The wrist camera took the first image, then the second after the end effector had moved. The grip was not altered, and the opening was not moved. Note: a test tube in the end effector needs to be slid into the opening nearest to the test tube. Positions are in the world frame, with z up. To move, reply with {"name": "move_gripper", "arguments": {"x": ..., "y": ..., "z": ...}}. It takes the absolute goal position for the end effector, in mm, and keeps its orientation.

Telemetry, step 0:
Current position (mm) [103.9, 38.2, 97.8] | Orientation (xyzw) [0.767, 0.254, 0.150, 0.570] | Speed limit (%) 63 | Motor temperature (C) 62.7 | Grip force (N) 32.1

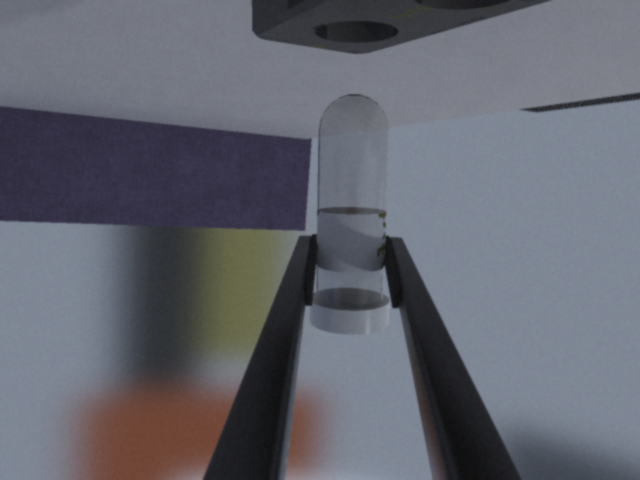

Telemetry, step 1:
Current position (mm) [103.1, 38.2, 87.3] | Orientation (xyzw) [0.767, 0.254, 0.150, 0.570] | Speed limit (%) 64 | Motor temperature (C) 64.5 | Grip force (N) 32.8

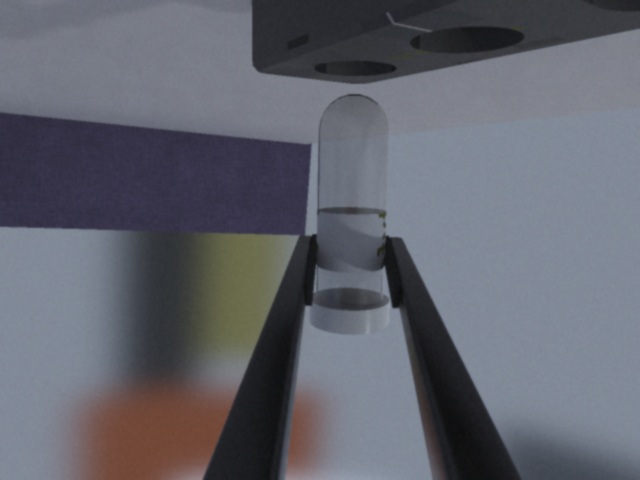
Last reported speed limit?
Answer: 64%
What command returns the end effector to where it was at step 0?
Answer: {"name": "move_gripper", "arguments": {"x": 103.9, "y": 38.2, "z": 97.8}}
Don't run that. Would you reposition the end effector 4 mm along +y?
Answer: {"name": "move_gripper", "arguments": {"x": 103.1, "y": 42.2, "z": 87.3}}
